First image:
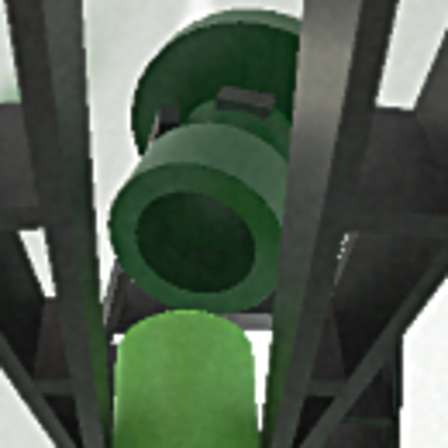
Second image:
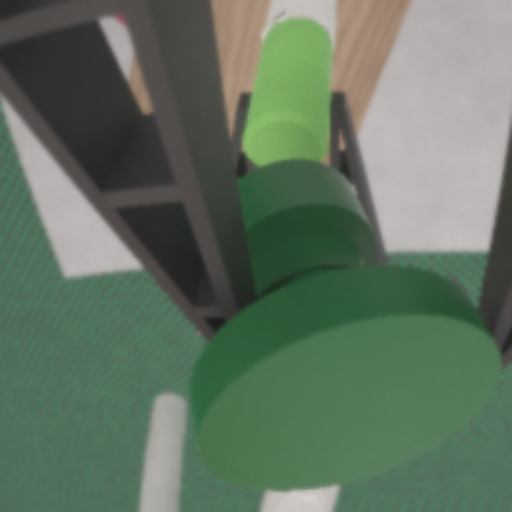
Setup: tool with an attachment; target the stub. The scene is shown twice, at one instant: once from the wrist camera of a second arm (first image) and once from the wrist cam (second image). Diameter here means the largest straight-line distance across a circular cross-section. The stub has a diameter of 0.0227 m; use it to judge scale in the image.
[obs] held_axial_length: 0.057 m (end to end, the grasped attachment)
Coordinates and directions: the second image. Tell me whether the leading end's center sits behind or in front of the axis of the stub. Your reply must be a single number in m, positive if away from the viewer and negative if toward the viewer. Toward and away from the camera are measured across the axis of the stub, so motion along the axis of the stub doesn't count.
0.001
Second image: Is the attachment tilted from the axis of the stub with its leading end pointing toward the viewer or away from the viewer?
away
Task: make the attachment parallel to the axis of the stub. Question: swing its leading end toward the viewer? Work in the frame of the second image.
yes
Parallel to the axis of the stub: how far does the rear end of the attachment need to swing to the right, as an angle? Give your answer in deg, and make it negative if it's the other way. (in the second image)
-15
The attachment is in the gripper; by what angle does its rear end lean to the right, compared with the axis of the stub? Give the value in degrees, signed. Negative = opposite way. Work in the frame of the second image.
15
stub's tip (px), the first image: (185, 347)
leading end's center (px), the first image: (194, 244)
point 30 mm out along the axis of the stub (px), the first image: (184, 227)
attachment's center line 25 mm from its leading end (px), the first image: (226, 179)
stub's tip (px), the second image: (285, 148)
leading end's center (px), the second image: (286, 217)
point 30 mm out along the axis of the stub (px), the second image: (276, 233)
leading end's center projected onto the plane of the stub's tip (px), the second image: (292, 152)
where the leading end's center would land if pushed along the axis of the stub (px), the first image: (196, 341)
